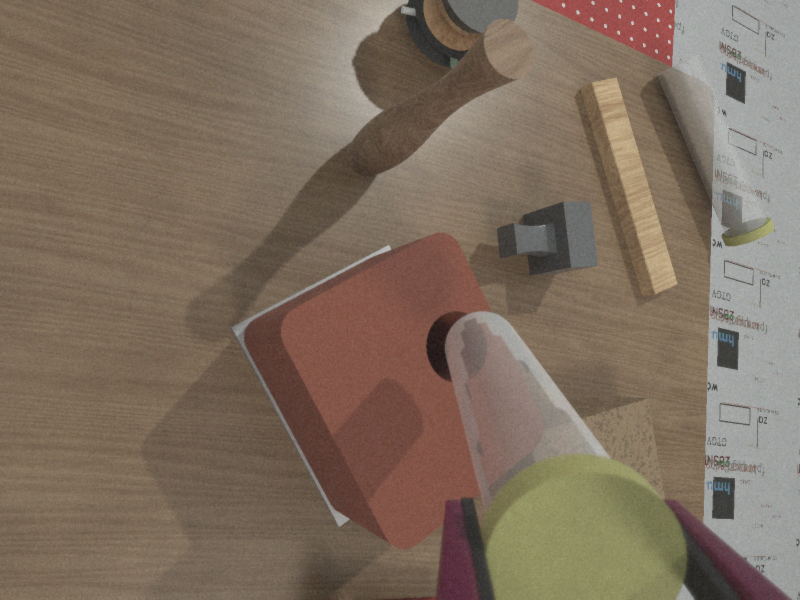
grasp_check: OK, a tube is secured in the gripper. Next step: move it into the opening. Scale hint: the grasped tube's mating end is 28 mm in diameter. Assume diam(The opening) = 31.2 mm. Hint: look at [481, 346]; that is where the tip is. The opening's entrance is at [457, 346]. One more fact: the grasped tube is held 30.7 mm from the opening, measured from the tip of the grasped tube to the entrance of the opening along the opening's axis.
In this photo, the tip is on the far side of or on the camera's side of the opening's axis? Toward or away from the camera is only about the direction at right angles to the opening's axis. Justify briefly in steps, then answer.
Tip at [481, 346], opening at [457, 346]
Gap along the axis ≈ 30.7 mm
Pushed straight in, it lands at [440, 347]
Its miss has a component of 16.8 px towards the camera
Scale that way ≈ 1.99 px/mm
Offset = 16.8 / 1.99 = 8.4 mm
Final answer: camera's side

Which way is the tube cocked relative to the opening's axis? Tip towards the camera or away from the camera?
away

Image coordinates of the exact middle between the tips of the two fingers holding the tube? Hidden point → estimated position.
[558, 512]

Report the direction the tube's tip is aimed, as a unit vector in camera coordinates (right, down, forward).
[0.00, -0.19, 0.98]

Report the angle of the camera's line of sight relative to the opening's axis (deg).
32°

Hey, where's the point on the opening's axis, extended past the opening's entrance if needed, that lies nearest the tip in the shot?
[499, 345]
